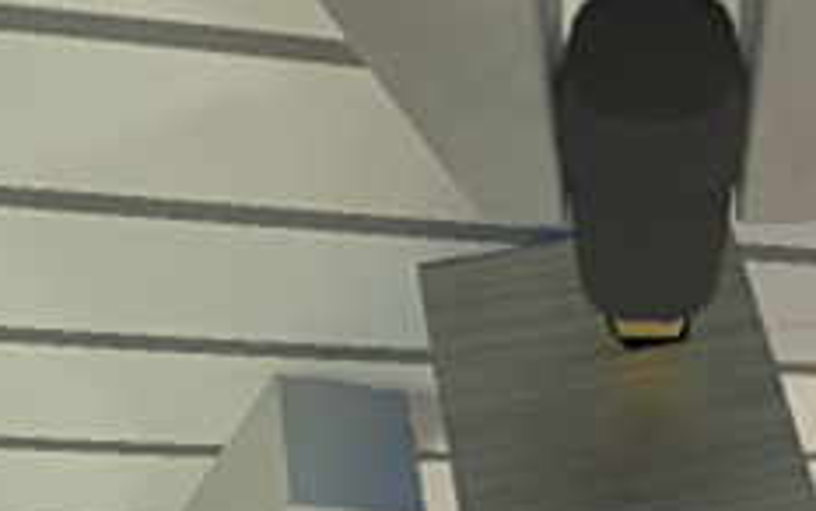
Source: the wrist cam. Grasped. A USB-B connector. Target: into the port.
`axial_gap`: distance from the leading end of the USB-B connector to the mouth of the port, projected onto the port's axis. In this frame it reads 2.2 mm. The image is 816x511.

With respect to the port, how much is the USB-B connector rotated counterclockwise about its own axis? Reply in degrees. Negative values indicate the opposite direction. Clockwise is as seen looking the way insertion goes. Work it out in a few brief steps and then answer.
Across its leading end, its midline runs from (608, 302) to (689, 302)
Matched to the port, that would run from (609, 310) to (687, 294)
So it's rolled about 13° clockwise
Answer: -13
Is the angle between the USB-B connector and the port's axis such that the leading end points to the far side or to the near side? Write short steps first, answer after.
If it were straight, the USB-B connector would be seen about 33° from end-on
It's seen about 18° from end-on
Its tail end leans 33 - 18 = 15° to the near side, so its leading end points to the far side
Answer: Far side
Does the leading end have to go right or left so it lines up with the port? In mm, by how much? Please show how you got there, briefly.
Leading end at (648, 302), port at (649, 314)
Gap along the axis ≈ 2.2 mm
Pushed straight in, it lands at (648, 314)
Its miss has a component of 0.6 px left
Scale that way ≈ 9.94 px/mm
Offset = 0.6 / 9.94 = 0.1 mm
Answer: Right, 0.1 mm
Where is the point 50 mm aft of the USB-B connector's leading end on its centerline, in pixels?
(652, 67)
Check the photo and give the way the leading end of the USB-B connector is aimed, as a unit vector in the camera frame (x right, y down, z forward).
[-0.01, 0.38, 0.93]
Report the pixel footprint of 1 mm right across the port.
9.9
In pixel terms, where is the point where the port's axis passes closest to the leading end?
(649, 302)
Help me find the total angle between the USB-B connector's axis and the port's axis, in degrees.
15 degrees
